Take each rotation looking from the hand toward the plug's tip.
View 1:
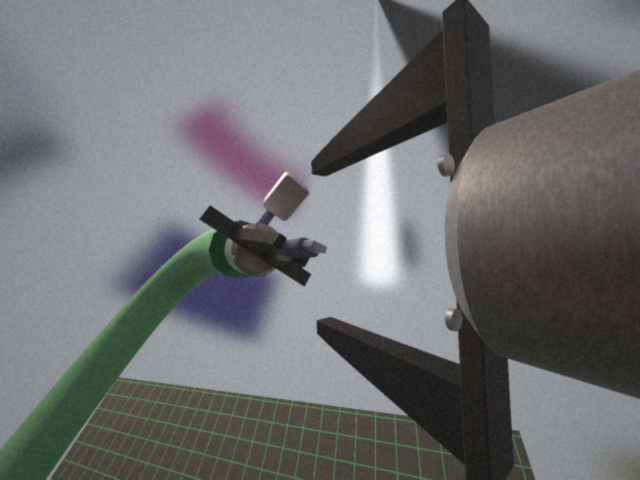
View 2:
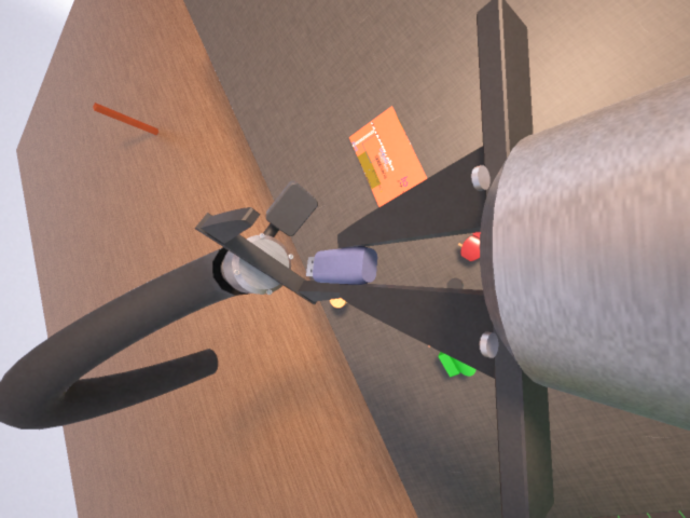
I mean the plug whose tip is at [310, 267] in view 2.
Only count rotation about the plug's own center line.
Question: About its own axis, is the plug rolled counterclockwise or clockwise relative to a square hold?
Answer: Clockwise

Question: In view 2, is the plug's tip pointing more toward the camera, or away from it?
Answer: Away

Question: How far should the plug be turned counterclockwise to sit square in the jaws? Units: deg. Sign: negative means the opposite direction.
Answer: 10
